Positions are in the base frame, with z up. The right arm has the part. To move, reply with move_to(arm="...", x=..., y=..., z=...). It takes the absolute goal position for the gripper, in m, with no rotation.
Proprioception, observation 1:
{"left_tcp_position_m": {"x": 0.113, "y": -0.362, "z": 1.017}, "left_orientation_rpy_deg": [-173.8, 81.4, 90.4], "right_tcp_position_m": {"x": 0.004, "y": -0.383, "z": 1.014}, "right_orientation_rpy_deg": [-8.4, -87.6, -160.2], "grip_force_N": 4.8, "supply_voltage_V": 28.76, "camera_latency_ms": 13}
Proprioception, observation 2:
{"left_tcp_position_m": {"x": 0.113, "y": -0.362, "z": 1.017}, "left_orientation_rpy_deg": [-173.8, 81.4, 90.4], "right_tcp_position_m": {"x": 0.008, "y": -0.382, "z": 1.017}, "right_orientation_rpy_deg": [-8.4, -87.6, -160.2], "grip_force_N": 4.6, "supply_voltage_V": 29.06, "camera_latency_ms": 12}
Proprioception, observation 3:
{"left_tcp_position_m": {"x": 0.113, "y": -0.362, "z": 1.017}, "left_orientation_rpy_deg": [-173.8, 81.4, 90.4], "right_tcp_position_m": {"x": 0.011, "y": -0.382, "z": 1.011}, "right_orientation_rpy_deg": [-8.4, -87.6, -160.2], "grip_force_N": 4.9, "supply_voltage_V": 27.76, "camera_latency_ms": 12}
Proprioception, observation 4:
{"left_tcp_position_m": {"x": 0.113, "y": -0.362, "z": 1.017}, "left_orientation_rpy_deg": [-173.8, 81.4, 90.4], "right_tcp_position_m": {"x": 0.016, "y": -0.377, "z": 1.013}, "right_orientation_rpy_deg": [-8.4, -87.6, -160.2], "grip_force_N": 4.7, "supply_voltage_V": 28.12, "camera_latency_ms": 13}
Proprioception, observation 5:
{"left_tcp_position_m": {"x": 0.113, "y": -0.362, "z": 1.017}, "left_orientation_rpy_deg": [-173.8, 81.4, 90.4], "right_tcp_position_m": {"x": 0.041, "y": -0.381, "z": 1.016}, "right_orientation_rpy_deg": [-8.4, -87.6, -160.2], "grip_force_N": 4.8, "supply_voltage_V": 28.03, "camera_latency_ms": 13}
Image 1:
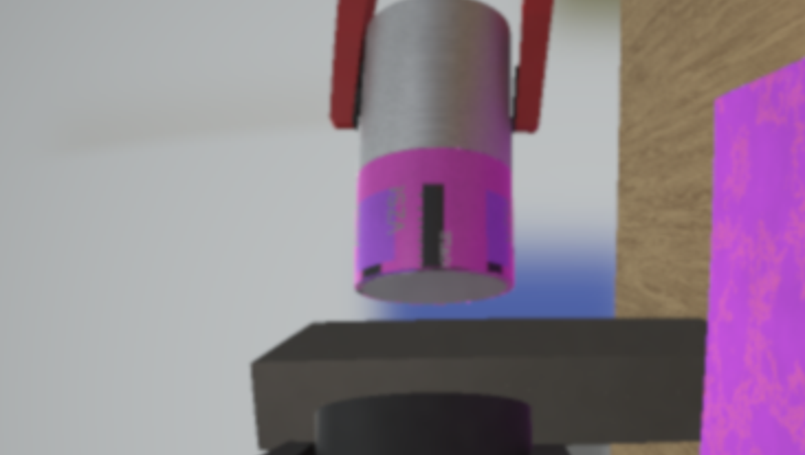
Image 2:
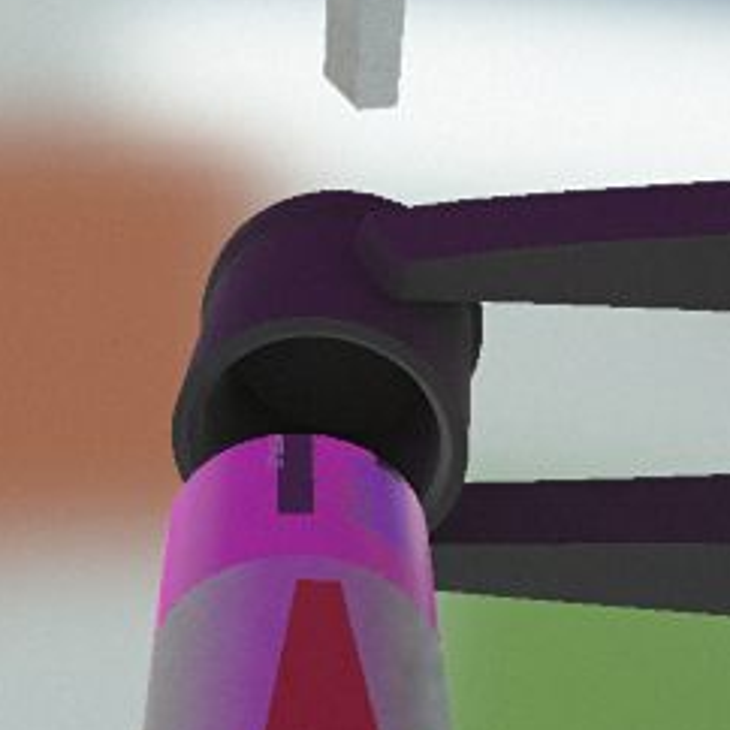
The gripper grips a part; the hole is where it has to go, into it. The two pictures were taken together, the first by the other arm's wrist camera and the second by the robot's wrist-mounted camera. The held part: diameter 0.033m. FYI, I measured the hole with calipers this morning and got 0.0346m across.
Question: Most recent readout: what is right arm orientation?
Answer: [-8.4, -87.6, -160.2]
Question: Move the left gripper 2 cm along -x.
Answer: move_to(arm="left", x=0.093, y=-0.362, z=1.017)
